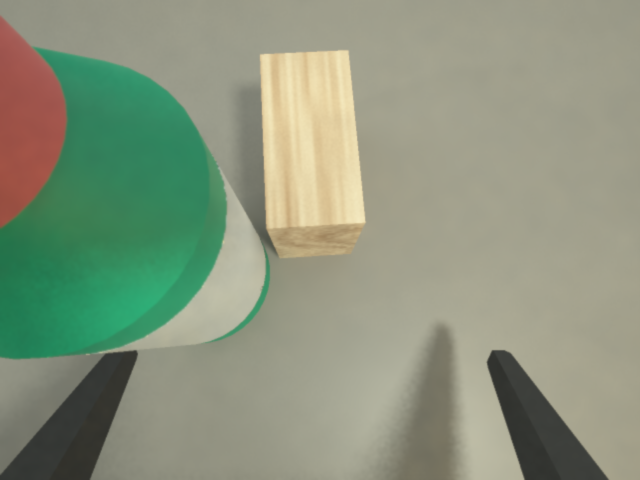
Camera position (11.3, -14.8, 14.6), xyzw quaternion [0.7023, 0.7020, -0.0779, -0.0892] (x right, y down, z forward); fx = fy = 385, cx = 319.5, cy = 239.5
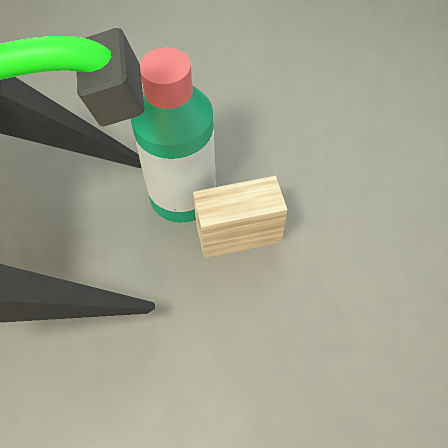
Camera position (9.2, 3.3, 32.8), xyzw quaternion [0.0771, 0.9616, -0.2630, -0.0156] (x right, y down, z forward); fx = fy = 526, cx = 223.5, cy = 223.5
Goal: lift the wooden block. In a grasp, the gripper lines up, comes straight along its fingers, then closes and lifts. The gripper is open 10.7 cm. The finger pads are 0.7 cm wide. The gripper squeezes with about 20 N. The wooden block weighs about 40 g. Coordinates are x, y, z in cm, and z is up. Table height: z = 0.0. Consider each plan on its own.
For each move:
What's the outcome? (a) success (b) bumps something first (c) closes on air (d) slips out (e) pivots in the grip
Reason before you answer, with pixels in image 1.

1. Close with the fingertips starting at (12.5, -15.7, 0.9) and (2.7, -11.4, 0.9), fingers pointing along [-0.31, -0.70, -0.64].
Open fingertips: (287, 369) and (399, 111)
Their height above the table: 0.9 cm
Way in: clear.
The fingers overlap it by 0.9 cm from their tips.
They meet a corner or a slope.
That's too steep for friction to hold.
Answer: d

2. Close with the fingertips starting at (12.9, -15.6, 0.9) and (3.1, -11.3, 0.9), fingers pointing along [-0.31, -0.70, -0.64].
Open fingertips: (289, 380) and (401, 119)
Their height above the table: 0.9 cm
Way in: clear.
The fingers overlap it by 0.6 cm from their tips.
They meet a corner or a slope.
That's too steep for friction to hold.
Answer: d
